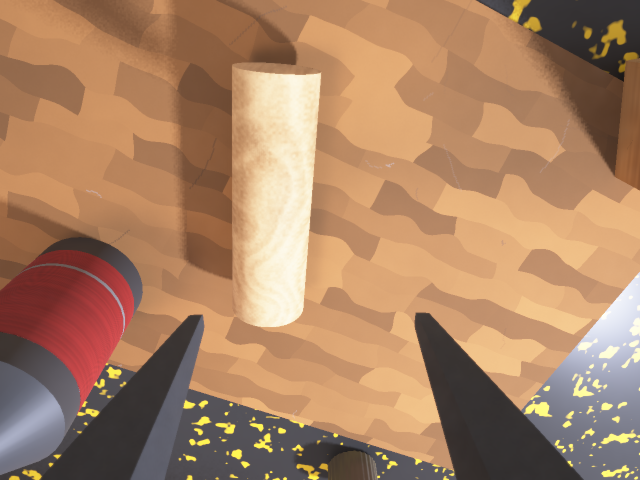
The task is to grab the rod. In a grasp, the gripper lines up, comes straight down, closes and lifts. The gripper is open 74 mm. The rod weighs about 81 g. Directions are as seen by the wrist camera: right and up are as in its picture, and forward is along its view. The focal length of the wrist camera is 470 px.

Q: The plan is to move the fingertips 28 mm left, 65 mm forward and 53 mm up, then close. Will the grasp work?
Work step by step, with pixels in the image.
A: Open fingertips: (178, 188) and (330, 188)
Their height above the table: 13 mm
Way in: clear.
The fingers overlap it by 25 mm from their tips.
Width at the pads: 37 mm
Once gripped, the pads press on it head-on.
Weight: about 81 g
Center of mass: (272, 200), 4 mm horizontally from the middle of where it's gripped
The pads can hold that.
Answer: Yes

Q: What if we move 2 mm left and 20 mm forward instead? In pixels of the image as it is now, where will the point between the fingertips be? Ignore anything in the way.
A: (306, 310)

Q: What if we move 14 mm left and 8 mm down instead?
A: (270, 341)

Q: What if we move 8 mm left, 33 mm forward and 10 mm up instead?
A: (292, 282)

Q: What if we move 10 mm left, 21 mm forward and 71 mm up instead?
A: (286, 131)

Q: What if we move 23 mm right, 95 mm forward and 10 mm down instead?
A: (355, 308)

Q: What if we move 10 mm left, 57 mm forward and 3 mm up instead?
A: (290, 292)

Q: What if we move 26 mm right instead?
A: (384, 319)
